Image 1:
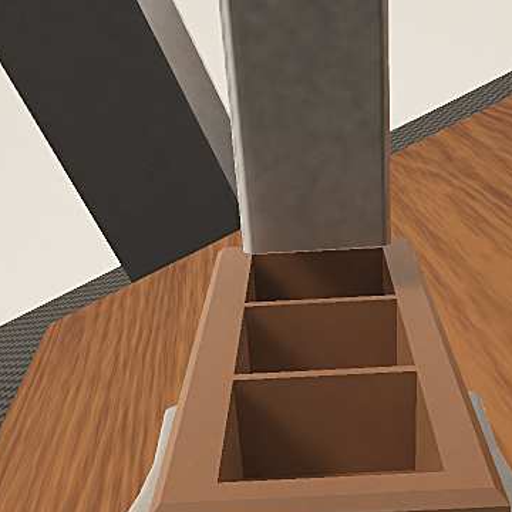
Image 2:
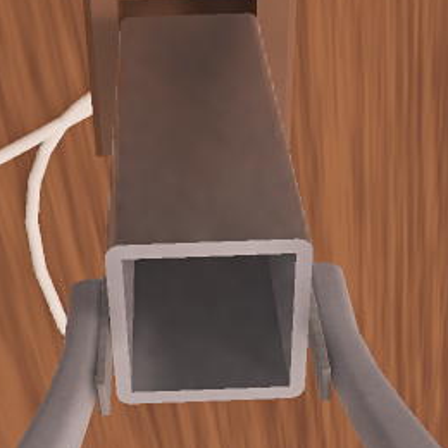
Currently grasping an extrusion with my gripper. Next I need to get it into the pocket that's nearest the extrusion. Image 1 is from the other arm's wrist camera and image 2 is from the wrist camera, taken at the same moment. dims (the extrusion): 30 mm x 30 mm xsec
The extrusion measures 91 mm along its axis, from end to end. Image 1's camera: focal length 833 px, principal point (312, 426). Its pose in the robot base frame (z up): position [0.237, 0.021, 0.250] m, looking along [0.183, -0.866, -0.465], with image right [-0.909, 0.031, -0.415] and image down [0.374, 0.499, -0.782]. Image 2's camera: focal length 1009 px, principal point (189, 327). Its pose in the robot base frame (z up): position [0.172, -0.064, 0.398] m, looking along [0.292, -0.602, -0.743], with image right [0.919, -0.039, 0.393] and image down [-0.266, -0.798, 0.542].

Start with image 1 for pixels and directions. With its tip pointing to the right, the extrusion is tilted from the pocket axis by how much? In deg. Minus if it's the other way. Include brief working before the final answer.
Tip at (316, 227)
30 mm back along its center line: (307, 79)
If it were straight, that would be at (308, 79)
The difference has a component of 1.0 px to the left
At about 5.05 px/mm, that's 1.0 / 5.05 = 0.2 mm
Its back end leans asin(0.2 / 30) = 0° that way
Answer: 0
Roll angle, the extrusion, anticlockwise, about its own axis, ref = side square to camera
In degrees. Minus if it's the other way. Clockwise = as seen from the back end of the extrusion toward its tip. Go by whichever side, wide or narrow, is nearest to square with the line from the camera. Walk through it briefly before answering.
Across its tip, its midline runs from (246, 232) to (385, 223)
Square to the camera, that would run from (246, 232) to (385, 223)
So it's rolled about 0°
Answer: 0
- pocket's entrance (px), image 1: (318, 273)
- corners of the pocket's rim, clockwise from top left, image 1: (252, 254), (382, 247), (395, 294), (244, 302)
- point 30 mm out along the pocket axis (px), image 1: (311, 132)
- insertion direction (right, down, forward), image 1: [0.05, 0.86, 0.50]
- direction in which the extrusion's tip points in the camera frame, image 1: [0.06, 0.86, 0.50]
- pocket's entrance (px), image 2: (188, 64)
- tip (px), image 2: (190, 81)
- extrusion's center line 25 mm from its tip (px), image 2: (194, 130)
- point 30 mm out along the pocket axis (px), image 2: (192, 120)
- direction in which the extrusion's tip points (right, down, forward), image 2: [-0.03, -0.60, 0.80]
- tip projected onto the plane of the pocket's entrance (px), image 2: (189, 63)
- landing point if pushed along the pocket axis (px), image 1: (318, 273)
